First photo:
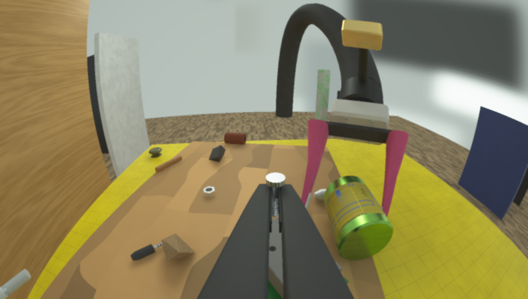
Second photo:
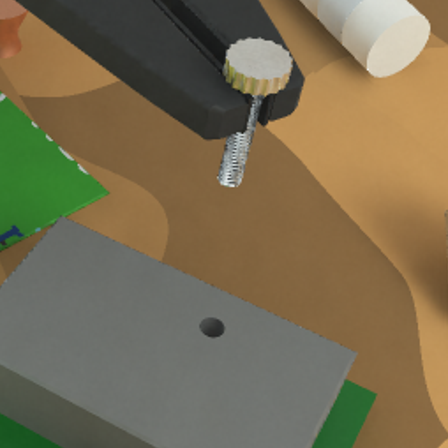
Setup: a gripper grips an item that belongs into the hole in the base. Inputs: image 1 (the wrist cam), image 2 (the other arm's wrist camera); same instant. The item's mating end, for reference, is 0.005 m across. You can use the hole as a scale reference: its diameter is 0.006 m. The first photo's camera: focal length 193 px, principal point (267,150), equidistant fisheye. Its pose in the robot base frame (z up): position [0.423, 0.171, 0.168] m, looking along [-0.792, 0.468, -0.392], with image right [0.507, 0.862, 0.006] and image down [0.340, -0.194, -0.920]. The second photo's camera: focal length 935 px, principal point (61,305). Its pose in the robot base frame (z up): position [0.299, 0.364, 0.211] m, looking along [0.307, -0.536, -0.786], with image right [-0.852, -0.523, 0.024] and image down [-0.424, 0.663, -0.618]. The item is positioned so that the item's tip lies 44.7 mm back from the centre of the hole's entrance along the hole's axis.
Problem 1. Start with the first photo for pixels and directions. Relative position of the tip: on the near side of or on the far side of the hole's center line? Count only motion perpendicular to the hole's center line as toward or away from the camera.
near side
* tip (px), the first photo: (274,215)
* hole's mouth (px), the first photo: (272,248)
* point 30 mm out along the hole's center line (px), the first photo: (273,224)
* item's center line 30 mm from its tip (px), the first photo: (275,177)
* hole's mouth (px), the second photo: (212,327)
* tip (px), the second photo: (229,179)
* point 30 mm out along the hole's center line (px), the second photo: (233,243)
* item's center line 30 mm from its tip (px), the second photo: (259,59)
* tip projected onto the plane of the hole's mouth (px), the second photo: (199,312)
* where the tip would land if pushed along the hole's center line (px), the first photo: (273,253)
